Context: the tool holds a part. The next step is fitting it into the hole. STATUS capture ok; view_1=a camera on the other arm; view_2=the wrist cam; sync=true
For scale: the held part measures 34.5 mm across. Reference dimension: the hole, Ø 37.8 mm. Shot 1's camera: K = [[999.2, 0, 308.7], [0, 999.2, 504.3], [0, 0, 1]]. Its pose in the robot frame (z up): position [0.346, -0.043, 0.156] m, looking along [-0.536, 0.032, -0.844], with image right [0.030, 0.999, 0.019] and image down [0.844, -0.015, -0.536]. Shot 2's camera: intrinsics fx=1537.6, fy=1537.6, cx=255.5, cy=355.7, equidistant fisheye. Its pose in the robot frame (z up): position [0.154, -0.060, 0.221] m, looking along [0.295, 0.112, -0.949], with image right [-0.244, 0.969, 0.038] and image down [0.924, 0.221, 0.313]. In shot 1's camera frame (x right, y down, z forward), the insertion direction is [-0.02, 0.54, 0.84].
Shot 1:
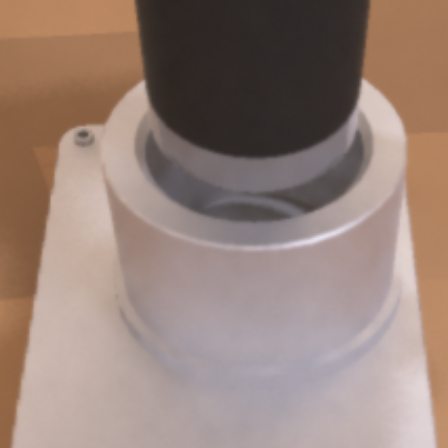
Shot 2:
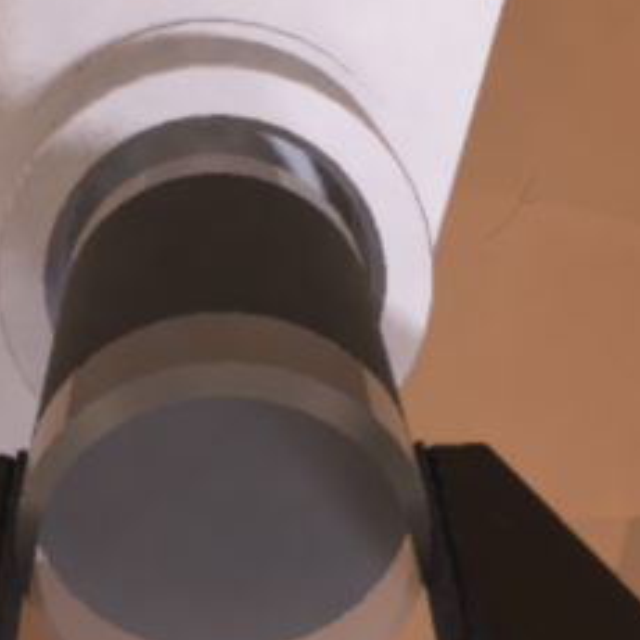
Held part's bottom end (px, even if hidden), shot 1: (254, 124)
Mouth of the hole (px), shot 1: (254, 139)
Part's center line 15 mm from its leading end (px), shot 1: (253, 47)
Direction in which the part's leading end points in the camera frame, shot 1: [-0.04, 0.45, 0.89]
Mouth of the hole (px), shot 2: (215, 284)
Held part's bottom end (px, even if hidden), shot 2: (215, 291)
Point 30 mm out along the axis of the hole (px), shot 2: (219, 365)
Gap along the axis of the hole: 3 mm
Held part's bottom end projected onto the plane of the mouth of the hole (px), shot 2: (215, 284)
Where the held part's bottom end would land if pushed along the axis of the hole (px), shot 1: (254, 139)
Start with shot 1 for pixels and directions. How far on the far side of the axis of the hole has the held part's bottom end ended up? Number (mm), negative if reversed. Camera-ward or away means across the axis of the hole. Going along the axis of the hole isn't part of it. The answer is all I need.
0
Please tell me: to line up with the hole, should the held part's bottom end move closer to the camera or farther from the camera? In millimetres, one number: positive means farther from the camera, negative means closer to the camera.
0
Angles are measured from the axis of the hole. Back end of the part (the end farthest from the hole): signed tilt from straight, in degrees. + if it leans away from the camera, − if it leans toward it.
-6°
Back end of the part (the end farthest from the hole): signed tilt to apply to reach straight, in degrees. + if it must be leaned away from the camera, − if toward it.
6°
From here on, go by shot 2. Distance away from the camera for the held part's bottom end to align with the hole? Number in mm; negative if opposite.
0
